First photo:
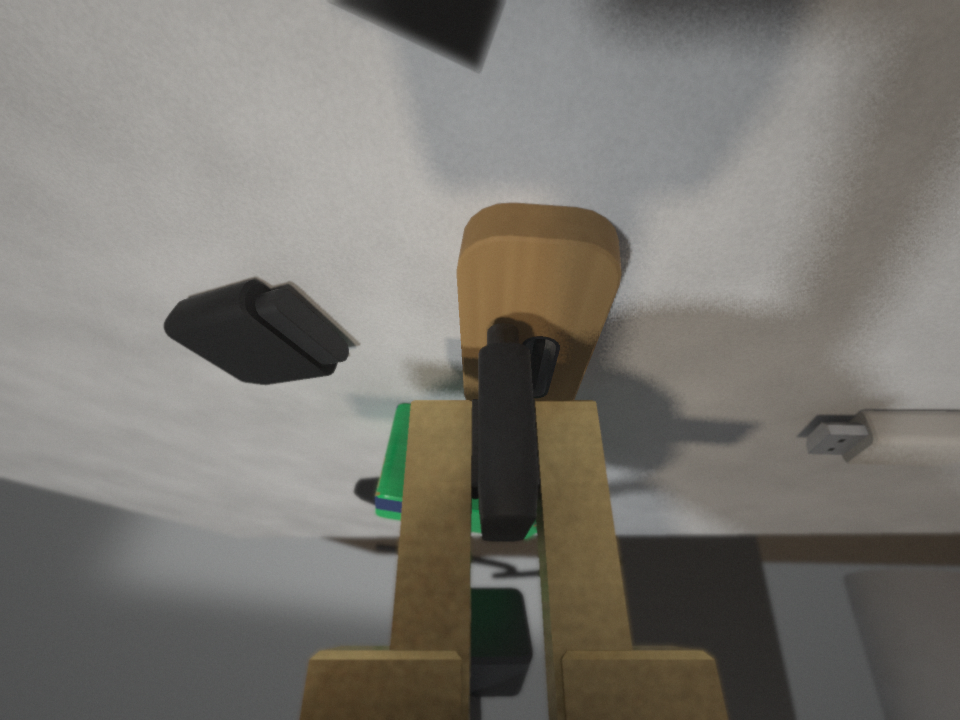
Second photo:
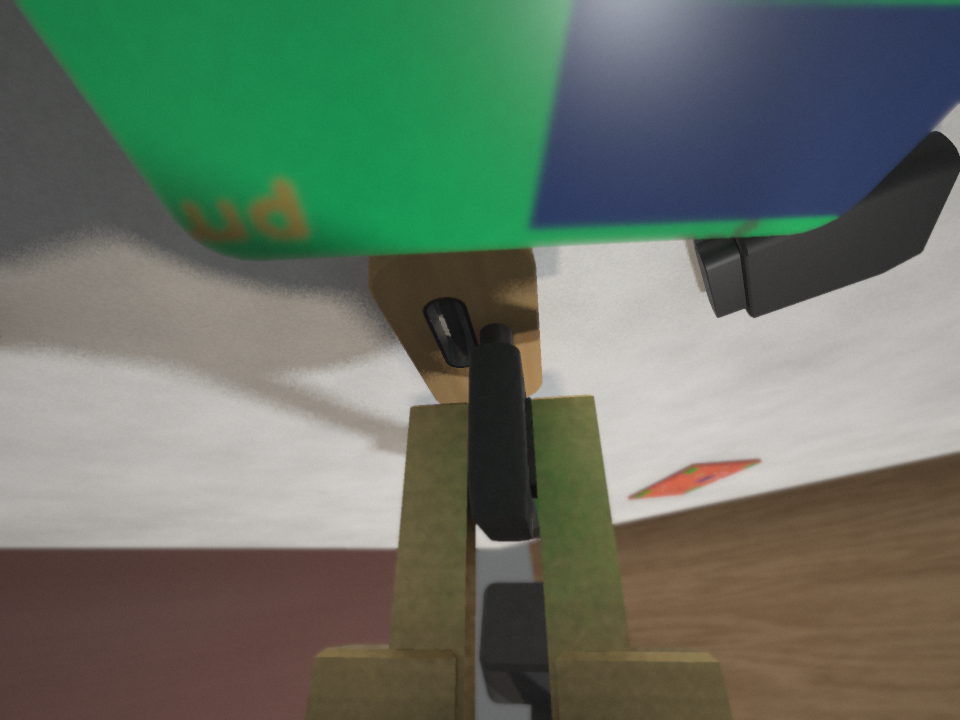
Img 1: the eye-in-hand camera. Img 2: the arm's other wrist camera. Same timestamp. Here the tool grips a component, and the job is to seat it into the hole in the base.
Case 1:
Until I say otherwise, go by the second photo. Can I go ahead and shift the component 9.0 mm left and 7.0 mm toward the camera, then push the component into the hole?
No. Tilt the component's rear end 6 deg right, pivoting on its leading end. Then make that move, and push it straight in.
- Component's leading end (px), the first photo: [500, 356]
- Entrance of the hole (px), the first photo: [535, 370]
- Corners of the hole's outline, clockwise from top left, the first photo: [526, 337], [558, 340], [543, 397], [517, 395]
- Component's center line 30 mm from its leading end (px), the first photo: [504, 497]
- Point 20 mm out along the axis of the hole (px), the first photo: [531, 452]
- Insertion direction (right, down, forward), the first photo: [0.11, -0.84, 0.54]
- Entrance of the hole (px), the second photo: [455, 337]
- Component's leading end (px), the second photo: [500, 356]
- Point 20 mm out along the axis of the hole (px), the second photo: [464, 429]
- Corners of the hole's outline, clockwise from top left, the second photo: [423, 304], [459, 297], [480, 362], [452, 367]
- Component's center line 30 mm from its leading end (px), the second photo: [504, 497]
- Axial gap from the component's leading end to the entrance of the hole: 1.9 mm
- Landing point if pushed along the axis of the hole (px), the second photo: [499, 348]
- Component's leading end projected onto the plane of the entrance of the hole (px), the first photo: [501, 348]
